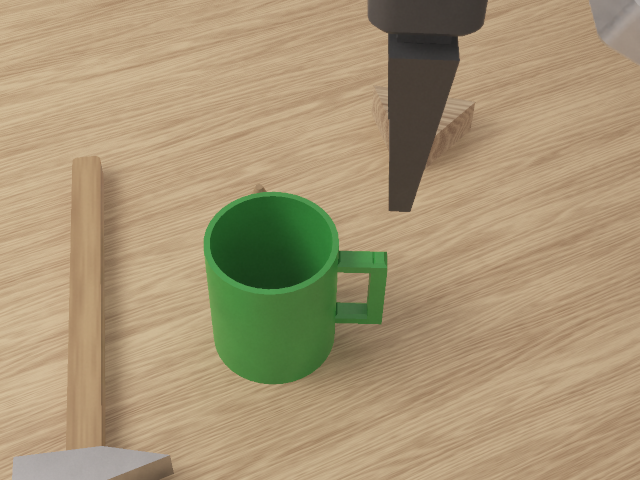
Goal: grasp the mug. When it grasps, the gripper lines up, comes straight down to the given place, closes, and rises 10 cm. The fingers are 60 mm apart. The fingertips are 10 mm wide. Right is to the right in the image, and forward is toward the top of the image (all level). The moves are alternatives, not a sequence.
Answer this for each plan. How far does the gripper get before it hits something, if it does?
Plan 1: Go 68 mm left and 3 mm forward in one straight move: All the way
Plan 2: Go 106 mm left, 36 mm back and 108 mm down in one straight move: About 134 mm
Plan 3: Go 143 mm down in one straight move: All the way
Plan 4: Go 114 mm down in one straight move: All the way
